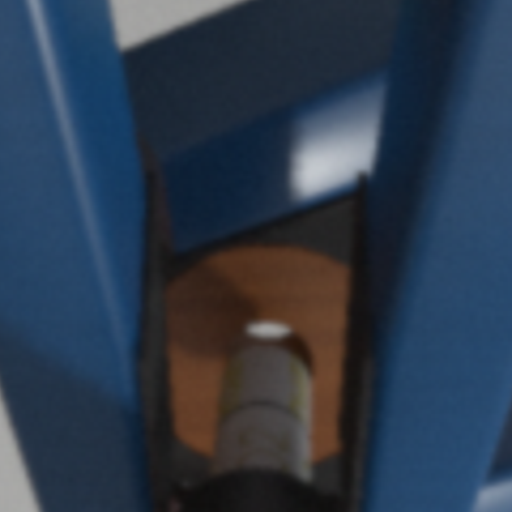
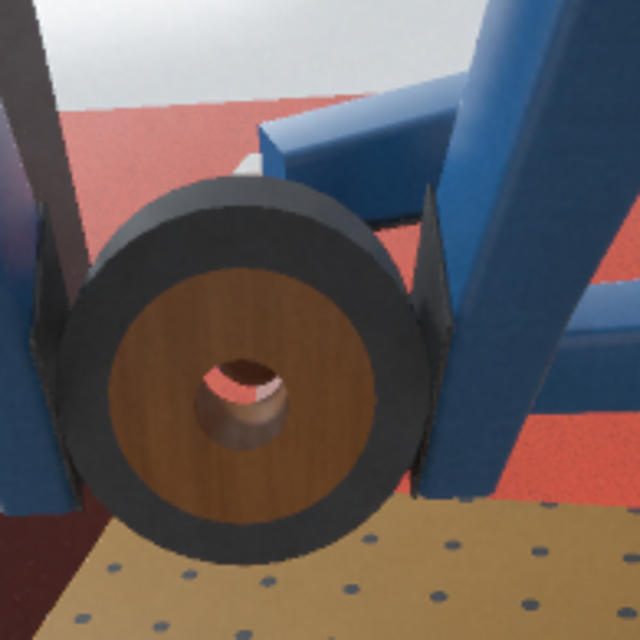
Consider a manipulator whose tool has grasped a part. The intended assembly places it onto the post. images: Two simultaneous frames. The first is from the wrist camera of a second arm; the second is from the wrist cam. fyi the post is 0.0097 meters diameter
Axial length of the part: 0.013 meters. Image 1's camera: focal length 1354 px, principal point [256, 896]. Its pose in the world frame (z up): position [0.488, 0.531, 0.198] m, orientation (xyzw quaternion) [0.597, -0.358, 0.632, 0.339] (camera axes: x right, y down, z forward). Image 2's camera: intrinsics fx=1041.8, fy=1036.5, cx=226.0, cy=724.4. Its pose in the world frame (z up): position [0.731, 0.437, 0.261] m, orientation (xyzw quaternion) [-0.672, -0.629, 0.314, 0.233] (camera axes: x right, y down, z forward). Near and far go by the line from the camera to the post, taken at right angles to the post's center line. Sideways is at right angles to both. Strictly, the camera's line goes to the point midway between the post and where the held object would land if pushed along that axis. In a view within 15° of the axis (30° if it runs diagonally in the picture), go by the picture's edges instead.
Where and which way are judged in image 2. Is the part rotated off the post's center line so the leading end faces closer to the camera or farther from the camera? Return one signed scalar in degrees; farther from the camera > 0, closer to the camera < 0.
3
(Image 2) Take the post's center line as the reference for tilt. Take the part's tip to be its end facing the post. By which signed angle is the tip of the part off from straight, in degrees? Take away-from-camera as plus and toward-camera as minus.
+3°
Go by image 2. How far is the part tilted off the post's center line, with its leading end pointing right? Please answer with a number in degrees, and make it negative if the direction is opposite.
-8
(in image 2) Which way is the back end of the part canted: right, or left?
It's canted right.
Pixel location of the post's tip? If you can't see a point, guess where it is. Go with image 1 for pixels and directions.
[265, 380]
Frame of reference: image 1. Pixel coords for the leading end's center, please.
[267, 366]
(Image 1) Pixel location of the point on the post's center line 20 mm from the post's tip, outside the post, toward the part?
[269, 295]
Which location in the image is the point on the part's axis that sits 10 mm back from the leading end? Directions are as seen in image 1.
[268, 310]
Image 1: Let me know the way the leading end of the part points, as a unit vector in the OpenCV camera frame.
[-0.02, 0.84, -0.54]
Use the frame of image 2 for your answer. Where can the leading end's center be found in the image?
[243, 361]
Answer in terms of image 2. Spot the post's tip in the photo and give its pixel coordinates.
[248, 352]
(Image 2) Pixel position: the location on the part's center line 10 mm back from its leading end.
[242, 395]
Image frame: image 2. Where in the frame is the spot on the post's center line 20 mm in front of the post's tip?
[217, 423]
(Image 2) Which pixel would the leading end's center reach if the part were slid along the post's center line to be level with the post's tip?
[247, 351]
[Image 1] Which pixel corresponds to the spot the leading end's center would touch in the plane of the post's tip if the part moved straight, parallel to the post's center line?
[267, 380]
